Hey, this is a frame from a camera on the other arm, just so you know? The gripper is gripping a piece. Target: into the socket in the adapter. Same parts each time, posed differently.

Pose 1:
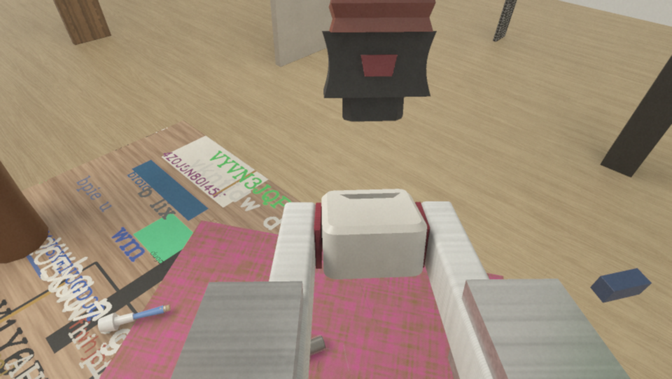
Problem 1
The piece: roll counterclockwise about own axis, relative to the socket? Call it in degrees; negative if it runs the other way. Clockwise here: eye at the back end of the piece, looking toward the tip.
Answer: 0
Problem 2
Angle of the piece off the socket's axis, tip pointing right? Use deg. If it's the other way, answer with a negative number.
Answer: 0
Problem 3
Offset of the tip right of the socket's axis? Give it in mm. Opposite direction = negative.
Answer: 0

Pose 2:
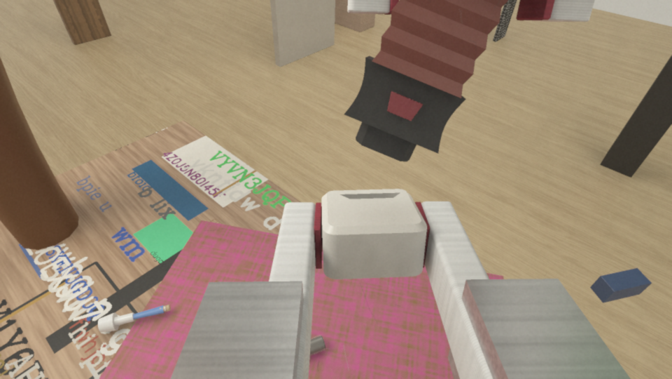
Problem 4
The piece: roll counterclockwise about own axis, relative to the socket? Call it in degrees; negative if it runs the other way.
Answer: -12
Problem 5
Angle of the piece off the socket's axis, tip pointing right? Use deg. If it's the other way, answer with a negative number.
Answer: -21
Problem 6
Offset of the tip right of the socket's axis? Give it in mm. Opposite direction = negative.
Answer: 3

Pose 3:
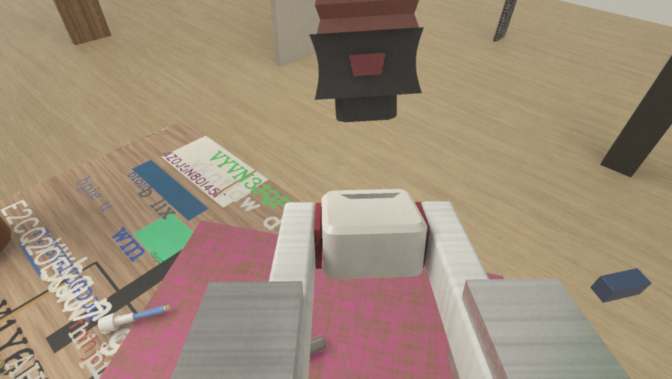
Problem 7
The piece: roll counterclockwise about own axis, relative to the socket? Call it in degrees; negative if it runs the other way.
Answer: -2
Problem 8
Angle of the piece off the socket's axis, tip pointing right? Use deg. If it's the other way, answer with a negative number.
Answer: 3
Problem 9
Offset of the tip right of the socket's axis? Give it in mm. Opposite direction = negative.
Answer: -2
